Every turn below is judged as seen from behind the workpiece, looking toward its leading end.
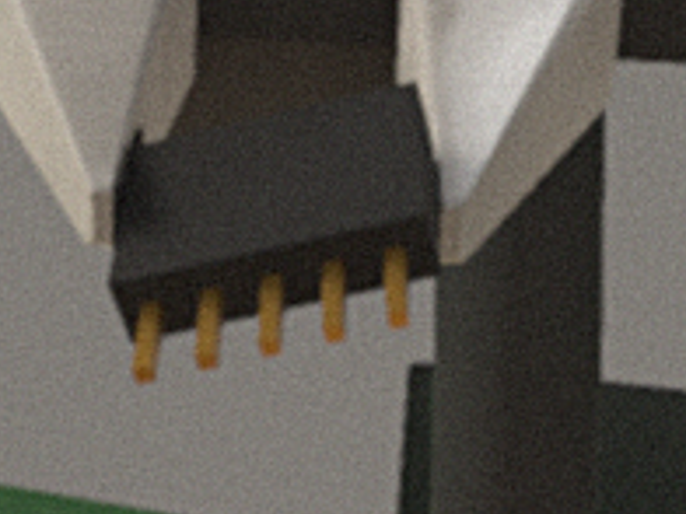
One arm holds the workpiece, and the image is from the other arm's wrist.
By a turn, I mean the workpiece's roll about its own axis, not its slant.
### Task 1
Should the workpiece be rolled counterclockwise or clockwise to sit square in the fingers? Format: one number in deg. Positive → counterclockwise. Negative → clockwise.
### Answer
18
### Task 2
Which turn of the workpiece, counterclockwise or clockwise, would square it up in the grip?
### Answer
counterclockwise
